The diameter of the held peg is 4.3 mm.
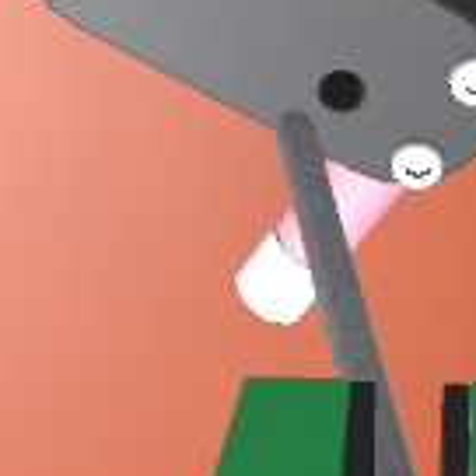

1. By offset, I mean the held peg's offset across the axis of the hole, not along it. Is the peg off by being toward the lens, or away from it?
Away from the lens, 3.4 mm.
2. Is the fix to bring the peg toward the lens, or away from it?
Toward the lens, 3.4 mm.
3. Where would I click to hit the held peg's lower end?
[293, 126]
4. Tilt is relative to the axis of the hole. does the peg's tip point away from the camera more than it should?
no
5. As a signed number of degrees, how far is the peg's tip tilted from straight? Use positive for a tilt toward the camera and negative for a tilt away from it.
+3°
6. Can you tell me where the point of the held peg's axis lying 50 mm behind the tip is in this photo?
[384, 465]
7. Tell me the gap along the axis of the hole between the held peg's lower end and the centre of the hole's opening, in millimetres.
2.8 mm
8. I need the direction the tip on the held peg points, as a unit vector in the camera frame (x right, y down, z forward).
[-0.22, -0.67, 0.71]
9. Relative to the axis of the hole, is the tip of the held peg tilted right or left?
left
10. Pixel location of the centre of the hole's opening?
[342, 91]
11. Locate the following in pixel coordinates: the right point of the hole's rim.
[364, 94]
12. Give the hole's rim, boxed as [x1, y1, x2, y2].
[320, 72, 364, 110]
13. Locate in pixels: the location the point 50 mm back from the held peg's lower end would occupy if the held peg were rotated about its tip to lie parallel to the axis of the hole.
[250, 437]
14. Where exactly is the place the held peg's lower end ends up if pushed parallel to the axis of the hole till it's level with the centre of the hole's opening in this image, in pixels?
[295, 113]
